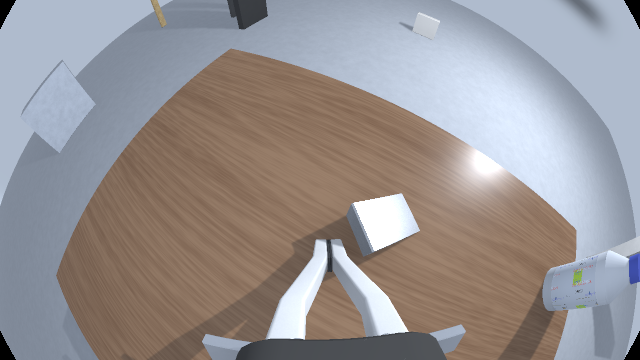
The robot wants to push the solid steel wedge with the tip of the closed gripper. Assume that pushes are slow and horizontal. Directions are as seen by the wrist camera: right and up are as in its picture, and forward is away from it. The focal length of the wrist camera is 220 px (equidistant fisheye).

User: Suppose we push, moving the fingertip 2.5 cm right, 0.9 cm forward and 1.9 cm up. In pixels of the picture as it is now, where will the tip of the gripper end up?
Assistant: [356, 222]

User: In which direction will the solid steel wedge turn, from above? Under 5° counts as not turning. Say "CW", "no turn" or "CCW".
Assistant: CW

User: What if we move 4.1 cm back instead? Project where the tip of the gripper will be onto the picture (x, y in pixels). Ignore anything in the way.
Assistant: [330, 264]
